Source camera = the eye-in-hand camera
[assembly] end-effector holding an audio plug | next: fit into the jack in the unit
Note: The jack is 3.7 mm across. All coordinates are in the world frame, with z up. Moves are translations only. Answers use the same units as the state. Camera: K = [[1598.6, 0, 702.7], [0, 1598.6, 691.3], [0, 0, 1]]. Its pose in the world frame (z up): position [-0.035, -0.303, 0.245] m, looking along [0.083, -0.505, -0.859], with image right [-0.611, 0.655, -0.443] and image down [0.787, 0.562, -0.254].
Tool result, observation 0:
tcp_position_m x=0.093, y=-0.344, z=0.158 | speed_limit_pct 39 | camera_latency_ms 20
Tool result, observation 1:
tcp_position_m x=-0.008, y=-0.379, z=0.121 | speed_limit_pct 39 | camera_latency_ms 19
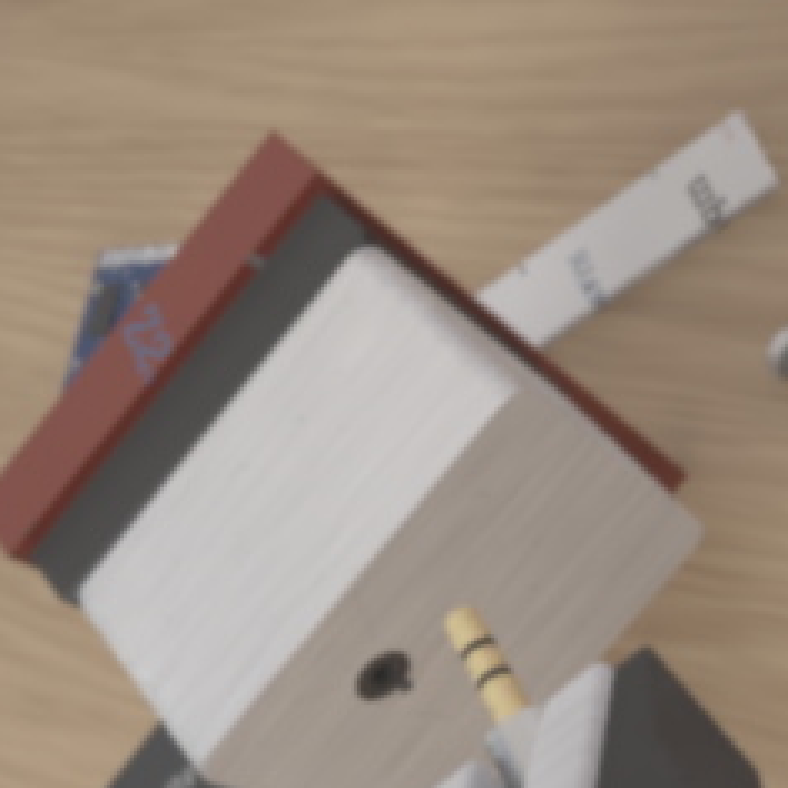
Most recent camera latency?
19 ms

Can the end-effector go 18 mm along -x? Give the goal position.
x=-0.026, y=-0.379, z=0.121

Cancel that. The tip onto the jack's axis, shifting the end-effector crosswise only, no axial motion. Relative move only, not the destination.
x=0.021, y=-0.001, z=-0.037

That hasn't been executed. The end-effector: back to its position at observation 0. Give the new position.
x=0.093, y=-0.344, z=0.158
